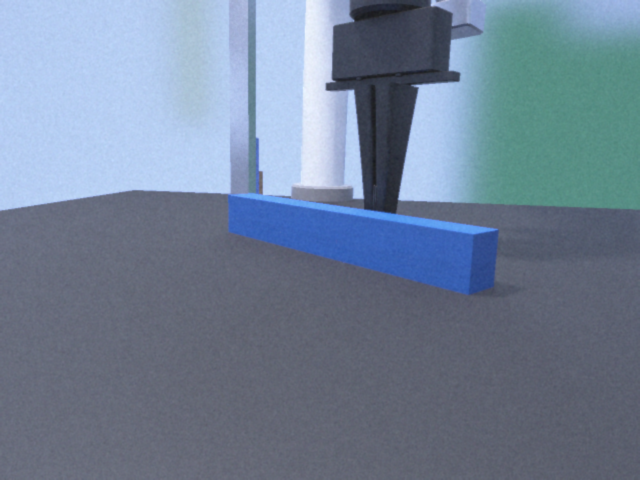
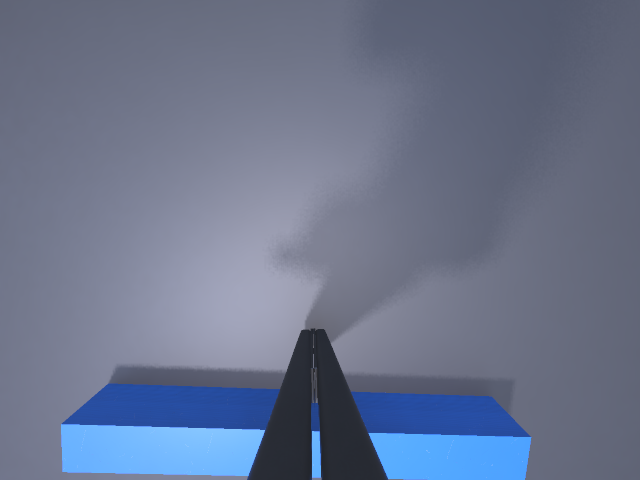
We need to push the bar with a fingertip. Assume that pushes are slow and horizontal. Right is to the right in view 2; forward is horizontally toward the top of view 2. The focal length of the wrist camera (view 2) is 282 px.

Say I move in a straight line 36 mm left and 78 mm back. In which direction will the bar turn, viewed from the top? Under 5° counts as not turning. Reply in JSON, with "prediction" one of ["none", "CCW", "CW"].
{"prediction": "CCW"}

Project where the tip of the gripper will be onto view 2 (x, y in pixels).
[252, 467]

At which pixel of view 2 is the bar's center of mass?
[303, 429]

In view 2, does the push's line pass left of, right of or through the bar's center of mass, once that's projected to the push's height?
Left of it
